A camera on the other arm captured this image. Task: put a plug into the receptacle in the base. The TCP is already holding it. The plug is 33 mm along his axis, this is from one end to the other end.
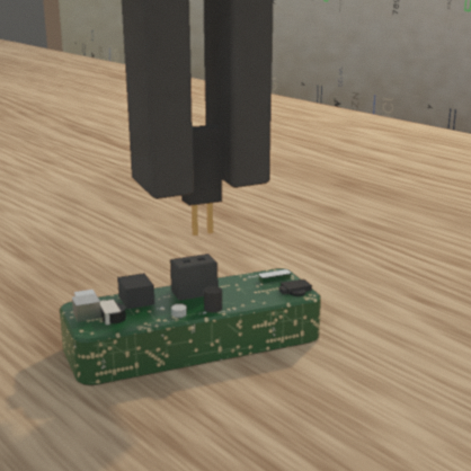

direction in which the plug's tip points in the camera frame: [0.01, 0.94, 0.35]
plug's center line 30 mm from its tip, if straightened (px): (200,139)
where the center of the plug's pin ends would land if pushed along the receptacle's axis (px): (203,261)
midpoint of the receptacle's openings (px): (193,260)

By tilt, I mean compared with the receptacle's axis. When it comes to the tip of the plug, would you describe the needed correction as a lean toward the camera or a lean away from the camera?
Away

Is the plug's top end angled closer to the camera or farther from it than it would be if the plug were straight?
It's angled farther from the camera.
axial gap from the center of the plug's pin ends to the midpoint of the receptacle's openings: 9.3 mm
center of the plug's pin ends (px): (202,233)

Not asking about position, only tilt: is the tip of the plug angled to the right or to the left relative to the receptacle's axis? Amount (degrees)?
0°
